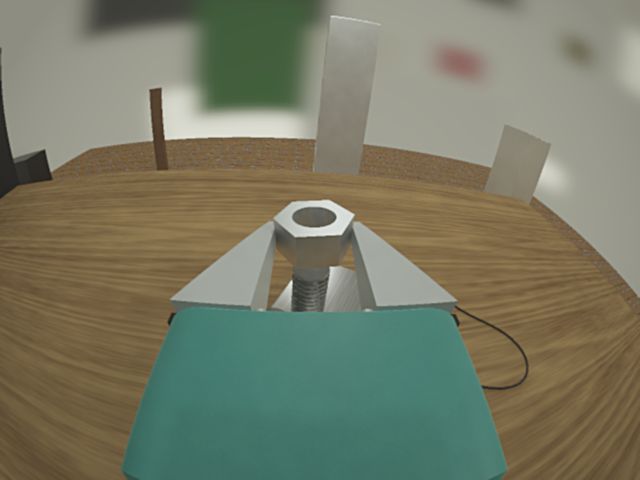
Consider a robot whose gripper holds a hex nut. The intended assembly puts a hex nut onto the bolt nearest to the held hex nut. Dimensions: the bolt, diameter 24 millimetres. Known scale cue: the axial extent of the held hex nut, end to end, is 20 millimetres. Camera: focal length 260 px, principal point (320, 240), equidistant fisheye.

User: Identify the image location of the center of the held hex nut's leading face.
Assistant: (314, 247)
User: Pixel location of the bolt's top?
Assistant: (311, 267)
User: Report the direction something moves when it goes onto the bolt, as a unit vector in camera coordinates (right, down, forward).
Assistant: [-0.10, 0.82, 0.57]
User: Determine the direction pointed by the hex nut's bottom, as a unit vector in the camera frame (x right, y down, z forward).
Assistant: [-0.02, 0.83, 0.56]
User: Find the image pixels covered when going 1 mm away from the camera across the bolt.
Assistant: 1.1
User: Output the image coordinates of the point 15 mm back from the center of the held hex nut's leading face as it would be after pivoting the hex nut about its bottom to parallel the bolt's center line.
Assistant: (316, 225)
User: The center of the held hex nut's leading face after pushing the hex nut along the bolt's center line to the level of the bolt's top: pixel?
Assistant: (312, 264)
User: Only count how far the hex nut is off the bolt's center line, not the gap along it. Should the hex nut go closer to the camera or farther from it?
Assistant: Closer
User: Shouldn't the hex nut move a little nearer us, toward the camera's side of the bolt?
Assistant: Yes
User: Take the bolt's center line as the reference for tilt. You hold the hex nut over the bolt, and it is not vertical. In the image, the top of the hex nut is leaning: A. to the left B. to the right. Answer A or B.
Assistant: A
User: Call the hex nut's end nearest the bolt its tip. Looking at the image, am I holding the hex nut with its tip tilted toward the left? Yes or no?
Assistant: No
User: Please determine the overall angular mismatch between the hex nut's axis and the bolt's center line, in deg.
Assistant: 5
